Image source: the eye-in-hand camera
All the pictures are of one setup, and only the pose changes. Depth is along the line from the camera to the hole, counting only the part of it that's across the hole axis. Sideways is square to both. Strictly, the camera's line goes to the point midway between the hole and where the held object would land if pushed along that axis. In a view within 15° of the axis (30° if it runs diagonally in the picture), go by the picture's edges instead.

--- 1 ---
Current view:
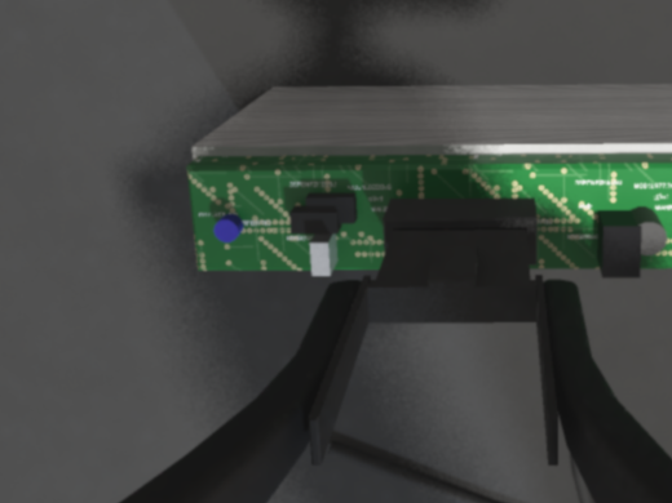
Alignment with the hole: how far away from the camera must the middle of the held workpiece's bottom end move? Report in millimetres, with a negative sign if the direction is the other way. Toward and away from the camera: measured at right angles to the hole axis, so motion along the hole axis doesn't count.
0
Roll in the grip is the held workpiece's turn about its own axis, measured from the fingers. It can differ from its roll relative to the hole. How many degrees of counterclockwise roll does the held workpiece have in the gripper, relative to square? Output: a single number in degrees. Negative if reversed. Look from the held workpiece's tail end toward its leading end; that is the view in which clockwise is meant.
0
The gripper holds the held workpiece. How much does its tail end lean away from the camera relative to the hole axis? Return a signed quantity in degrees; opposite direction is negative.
0
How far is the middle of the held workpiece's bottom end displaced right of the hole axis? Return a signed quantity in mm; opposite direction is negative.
0
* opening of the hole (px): (460, 242)
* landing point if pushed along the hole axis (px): (460, 242)

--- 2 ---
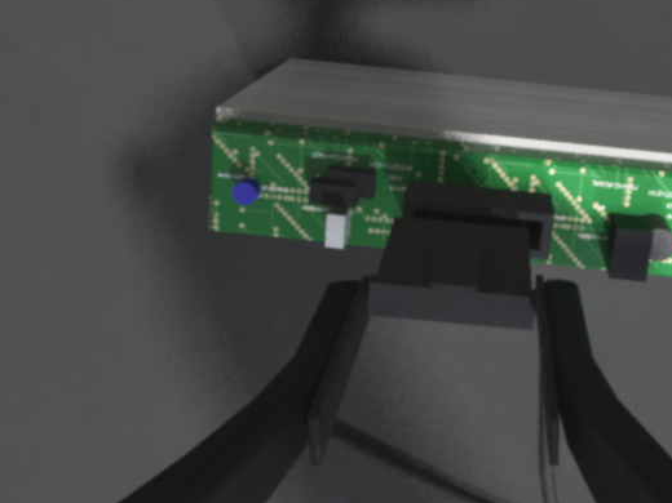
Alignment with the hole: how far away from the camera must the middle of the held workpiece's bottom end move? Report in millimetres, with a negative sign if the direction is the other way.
0
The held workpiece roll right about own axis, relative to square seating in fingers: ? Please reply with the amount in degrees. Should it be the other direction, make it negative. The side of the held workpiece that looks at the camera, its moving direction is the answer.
+6
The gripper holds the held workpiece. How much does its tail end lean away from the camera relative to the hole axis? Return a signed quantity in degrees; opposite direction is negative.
+6
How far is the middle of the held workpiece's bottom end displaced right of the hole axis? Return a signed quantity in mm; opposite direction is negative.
-3
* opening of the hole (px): (476, 229)
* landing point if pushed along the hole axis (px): (461, 227)

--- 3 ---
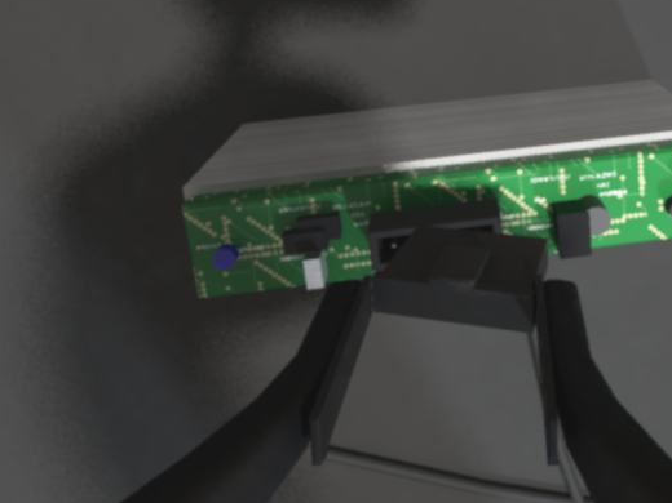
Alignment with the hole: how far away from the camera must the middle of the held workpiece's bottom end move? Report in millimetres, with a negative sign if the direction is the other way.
+8
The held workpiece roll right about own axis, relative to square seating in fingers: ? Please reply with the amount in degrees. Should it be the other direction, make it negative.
0
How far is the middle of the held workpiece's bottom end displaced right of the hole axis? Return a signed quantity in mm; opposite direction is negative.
+9
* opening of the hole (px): (436, 244)
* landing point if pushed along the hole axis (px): (475, 202)

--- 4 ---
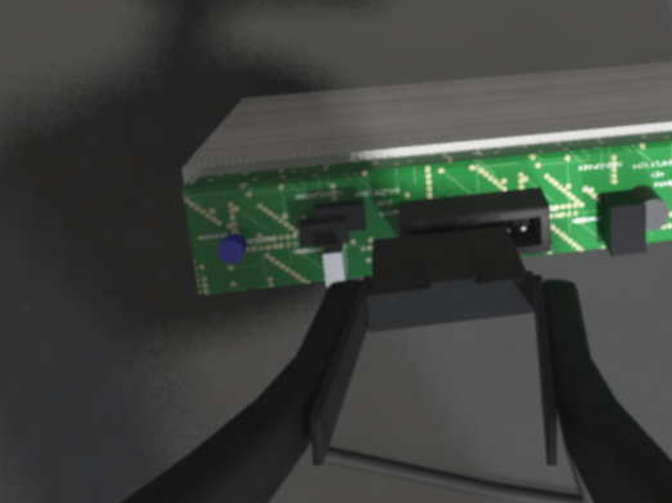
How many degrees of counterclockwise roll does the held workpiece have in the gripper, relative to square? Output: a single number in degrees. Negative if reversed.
0
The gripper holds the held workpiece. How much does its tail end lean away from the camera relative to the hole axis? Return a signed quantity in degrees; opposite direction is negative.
-2
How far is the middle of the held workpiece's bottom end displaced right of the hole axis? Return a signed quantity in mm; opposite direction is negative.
-7
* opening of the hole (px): (476, 238)
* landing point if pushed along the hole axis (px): (440, 242)

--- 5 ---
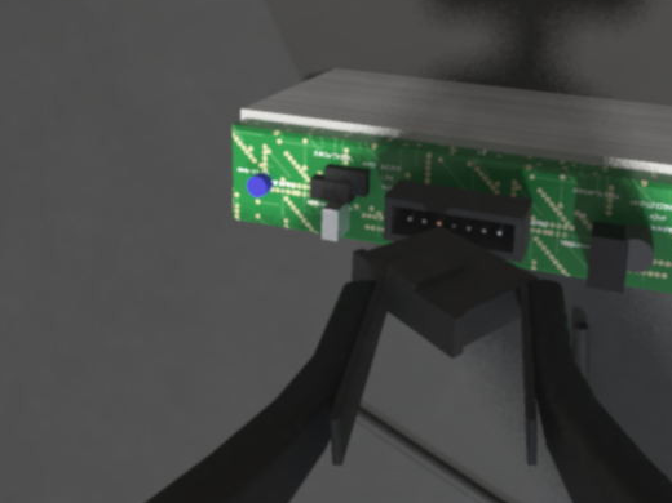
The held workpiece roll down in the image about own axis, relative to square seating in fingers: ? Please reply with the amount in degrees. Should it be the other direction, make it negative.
+7
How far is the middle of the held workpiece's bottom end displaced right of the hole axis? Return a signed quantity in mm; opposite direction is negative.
+9
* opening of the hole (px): (451, 229)
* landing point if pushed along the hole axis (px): (498, 239)

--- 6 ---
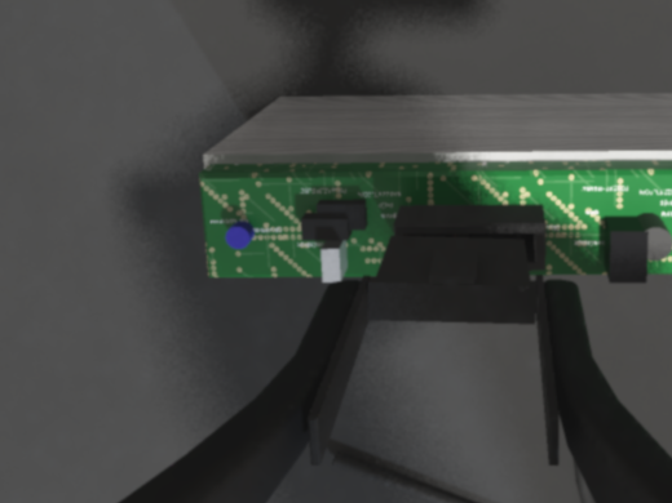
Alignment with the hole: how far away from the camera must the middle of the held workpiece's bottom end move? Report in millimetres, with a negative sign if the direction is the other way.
0
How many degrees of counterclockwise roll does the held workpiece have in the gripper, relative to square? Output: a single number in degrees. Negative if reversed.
-3
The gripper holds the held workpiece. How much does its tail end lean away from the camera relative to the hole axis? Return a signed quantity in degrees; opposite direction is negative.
-4
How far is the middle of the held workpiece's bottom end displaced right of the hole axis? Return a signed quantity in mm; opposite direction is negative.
-2
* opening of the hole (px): (469, 248)
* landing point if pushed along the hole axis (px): (457, 246)

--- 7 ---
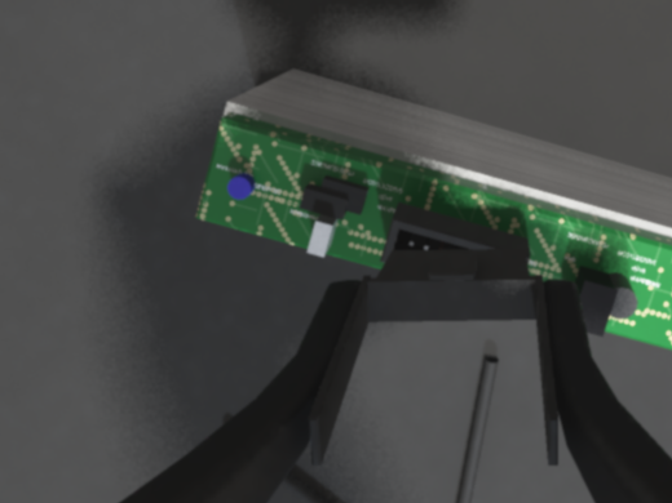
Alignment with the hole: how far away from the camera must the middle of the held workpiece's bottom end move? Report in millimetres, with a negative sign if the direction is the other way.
+3
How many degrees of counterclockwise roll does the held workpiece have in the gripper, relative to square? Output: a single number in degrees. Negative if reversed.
0
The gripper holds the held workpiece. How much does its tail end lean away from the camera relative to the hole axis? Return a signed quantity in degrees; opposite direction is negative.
-9
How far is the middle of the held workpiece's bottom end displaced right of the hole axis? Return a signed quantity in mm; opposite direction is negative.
+1
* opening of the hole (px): (455, 259)
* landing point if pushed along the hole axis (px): (460, 245)

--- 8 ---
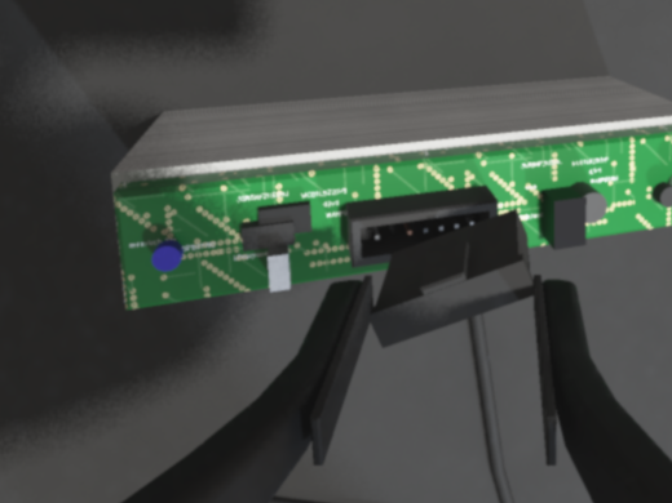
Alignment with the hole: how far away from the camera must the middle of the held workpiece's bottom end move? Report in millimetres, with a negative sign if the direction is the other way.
-2
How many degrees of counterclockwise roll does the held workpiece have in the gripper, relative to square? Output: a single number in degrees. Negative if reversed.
+21
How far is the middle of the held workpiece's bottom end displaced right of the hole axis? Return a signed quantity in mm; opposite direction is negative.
+5
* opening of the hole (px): (427, 233)
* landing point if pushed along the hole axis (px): (453, 231)
